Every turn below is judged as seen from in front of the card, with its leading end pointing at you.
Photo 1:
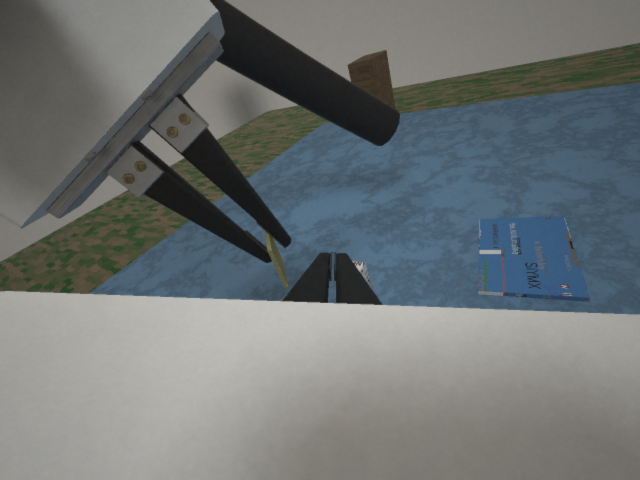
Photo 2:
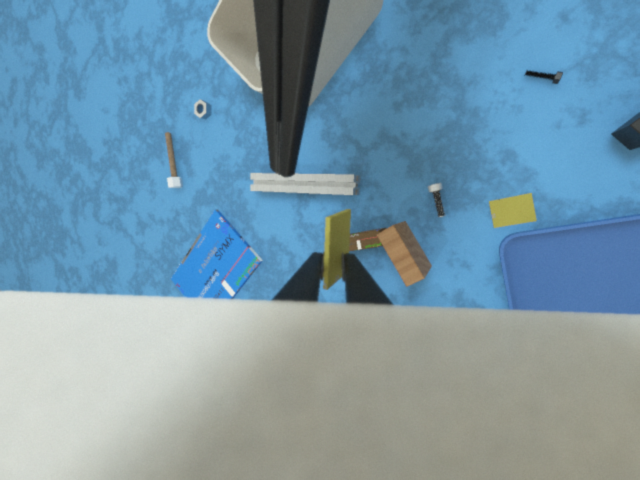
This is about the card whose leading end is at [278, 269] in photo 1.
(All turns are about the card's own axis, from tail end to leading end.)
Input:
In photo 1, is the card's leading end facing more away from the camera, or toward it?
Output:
Toward

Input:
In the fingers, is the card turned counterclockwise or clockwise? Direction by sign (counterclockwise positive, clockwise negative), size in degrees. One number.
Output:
-23

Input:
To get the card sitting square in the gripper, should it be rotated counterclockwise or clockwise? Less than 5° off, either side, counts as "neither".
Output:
Counterclockwise
